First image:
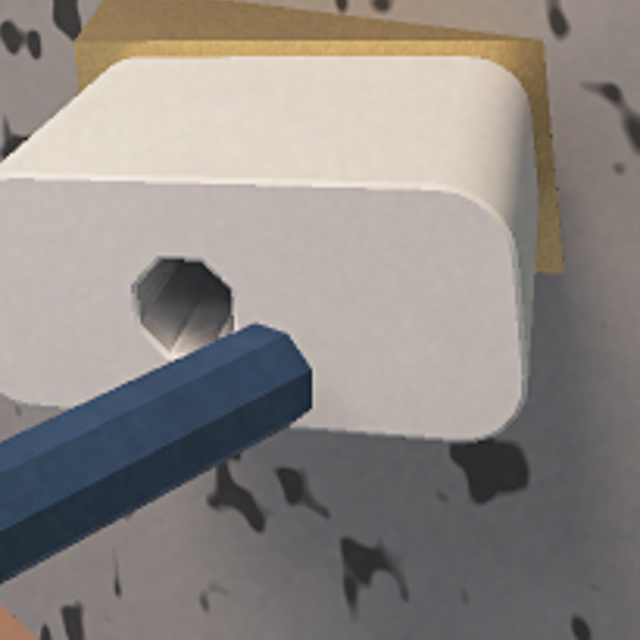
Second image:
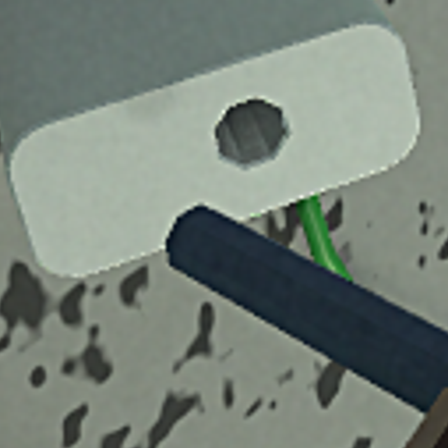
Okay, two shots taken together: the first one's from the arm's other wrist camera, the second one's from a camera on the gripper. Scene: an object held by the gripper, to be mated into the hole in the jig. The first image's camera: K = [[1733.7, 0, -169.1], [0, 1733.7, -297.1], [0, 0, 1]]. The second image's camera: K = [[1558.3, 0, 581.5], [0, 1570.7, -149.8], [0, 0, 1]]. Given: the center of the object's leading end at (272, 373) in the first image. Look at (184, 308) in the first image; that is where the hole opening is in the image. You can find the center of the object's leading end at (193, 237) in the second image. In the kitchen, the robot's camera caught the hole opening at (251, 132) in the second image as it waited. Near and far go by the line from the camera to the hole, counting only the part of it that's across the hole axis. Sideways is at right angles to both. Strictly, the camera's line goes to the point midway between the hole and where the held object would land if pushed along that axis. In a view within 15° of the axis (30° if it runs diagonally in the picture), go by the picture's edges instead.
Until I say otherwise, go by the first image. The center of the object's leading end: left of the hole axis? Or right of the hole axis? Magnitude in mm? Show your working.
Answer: Tip at (272, 373), hole at (184, 308)
Gap along the axis ≈ 16.0 mm
Pushed straight in, it lands at (302, 303)
Its miss has a component of 102.9 px right
Scale that way ≈ 12.27 px/mm
Offset = 102.9 / 12.27 = 8.4 mm
So: right, 8.4 mm
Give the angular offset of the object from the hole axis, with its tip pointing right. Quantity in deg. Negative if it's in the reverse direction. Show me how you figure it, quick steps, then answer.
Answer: Tip at (272, 373)
20 mm back along its center line: (105, 458)
If it were straight, that would be at (225, 486)
The difference has a component of 119.9 px left
At about 15.69 px/mm, that's 119.9 / 15.69 = 7.6 mm
Its rear end leans asin(7.6 / 20) = 22° that way, so its tip points right
So: 22
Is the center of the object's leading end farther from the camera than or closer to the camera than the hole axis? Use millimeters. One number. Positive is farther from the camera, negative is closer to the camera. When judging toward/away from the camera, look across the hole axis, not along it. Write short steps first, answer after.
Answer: The first image: tip at (272, 373), hole at (184, 308)
The second image: tip at (193, 237), hole at (251, 132)
Let g be the gap along the axis, d the offset away from the first image's camera, and s the offset to the right in the first image
s ≈ 8.4 mm
In the first image it looks 0.3 mm out along the axis: 0.39 g + 0.92 d - 0.06 s = 0.3
In the second image it looks 7.6 mm out along the axis: 0.5 g - 0.68 d - 0.54 s = 7.6
Solving: g = 16.1 mm, d = -6.0 mm
So: -6.0
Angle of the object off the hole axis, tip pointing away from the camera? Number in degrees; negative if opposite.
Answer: -13
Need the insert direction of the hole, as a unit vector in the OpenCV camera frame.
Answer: [0.39, -0.02, 0.92]
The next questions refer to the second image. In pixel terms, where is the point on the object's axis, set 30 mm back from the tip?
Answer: (372, 336)
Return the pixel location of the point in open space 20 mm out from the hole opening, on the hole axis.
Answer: (289, 216)
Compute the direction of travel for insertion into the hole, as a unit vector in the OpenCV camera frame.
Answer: [-0.39, -0.30, 0.87]
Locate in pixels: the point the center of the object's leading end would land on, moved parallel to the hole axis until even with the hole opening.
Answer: (169, 168)
